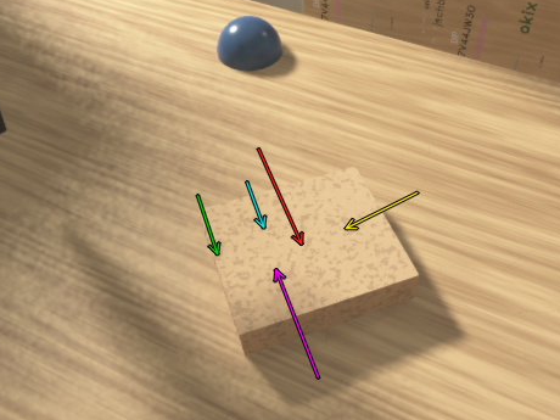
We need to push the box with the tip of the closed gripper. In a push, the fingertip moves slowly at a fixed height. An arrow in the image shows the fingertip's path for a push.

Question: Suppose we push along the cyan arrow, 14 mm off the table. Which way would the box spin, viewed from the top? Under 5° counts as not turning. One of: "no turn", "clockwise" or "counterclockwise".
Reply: counterclockwise

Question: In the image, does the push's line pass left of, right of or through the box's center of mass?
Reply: Left of it

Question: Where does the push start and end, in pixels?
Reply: From (246, 182) to (263, 227)
